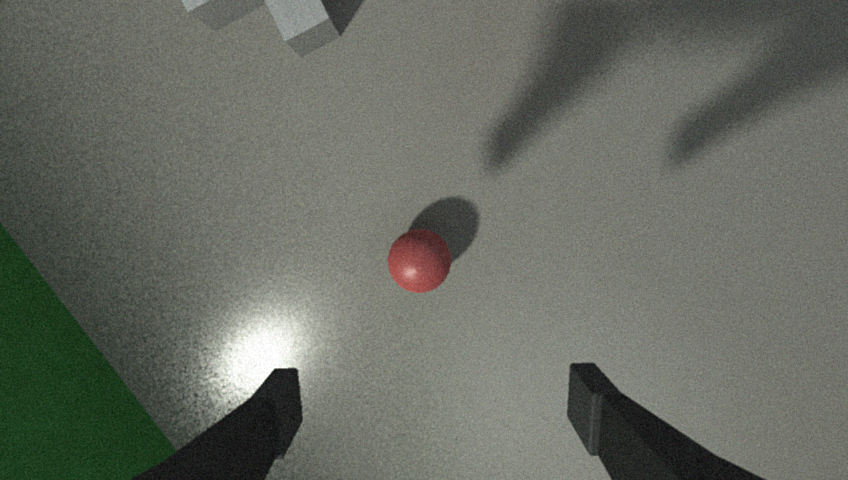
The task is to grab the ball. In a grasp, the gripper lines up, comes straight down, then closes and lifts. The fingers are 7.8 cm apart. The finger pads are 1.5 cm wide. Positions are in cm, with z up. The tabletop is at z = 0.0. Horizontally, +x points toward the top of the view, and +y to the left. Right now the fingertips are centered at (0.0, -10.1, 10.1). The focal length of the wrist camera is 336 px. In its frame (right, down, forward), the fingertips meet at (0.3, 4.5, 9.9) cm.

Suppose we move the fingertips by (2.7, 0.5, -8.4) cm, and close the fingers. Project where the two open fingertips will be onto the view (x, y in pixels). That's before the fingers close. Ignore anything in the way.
(348, 247) and (496, 244)

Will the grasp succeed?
Yes
